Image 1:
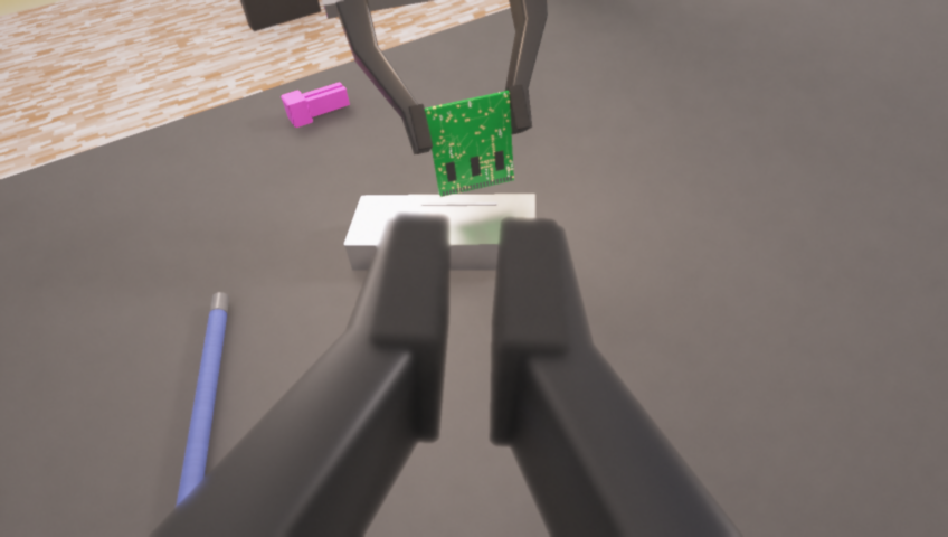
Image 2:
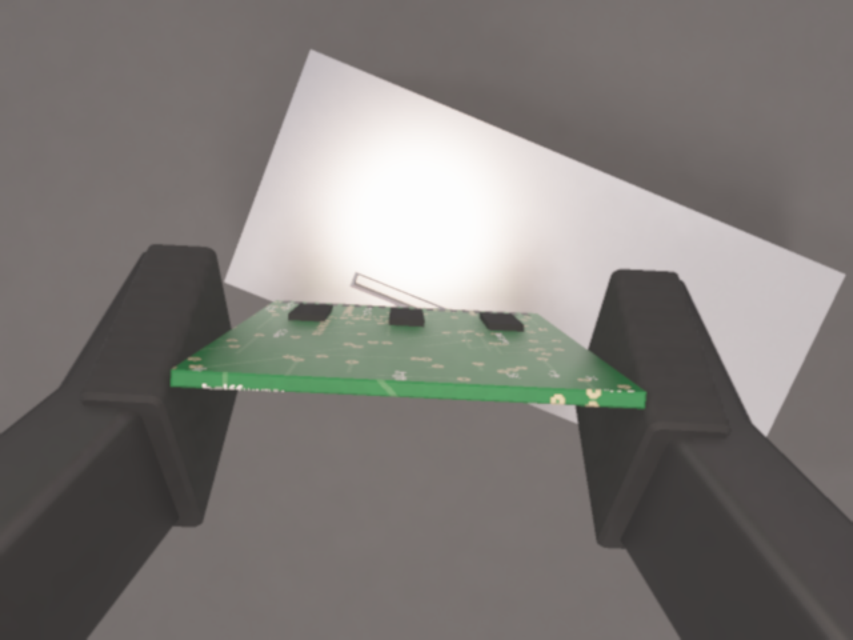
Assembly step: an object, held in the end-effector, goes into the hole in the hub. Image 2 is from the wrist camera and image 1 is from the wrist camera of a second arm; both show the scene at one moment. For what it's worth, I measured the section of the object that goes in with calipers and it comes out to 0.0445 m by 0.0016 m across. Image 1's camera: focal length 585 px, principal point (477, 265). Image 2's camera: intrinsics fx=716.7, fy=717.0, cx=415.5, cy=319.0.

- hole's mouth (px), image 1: (458, 204)
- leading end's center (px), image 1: (477, 188)
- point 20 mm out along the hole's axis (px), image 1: (455, 176)
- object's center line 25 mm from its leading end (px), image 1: (472, 151)
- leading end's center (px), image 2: (407, 311)
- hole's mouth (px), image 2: (466, 325)
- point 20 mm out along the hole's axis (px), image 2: (475, 343)
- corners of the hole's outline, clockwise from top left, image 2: (357, 275), (578, 364), (574, 374), (353, 284)
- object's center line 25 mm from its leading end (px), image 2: (407, 335)
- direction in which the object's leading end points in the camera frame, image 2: [-0.02, -0.14, 0.99]
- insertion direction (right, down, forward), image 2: [0.00, -0.14, 0.99]
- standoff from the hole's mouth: 1.1 cm
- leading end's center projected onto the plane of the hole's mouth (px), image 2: (407, 303)
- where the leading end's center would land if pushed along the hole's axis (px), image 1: (478, 203)

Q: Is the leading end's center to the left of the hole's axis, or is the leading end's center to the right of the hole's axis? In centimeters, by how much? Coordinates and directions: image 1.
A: 1.2 cm right

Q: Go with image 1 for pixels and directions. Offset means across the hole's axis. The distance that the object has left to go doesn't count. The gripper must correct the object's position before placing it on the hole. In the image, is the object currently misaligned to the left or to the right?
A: To the right

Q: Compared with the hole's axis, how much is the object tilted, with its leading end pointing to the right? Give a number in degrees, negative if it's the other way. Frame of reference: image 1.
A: +1

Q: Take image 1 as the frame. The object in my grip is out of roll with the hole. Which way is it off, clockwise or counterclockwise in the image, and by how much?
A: Counterclockwise, by 19°.

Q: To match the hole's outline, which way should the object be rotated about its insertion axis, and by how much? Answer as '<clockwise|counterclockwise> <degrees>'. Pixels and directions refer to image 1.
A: clockwise 19

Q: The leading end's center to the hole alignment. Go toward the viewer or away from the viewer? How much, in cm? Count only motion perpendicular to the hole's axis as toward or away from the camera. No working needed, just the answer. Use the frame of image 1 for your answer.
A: 0.1 cm away

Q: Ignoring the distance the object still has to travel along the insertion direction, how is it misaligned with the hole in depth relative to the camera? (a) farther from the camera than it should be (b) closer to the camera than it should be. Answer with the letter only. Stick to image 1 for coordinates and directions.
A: b

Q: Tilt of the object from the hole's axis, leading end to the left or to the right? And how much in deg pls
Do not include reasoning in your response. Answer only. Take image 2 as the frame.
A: 1 deg left

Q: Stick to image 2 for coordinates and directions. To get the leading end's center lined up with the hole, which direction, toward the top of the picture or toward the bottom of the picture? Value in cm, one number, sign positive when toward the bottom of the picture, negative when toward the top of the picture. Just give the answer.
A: +0.4

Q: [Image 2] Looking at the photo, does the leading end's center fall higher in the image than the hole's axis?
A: yes
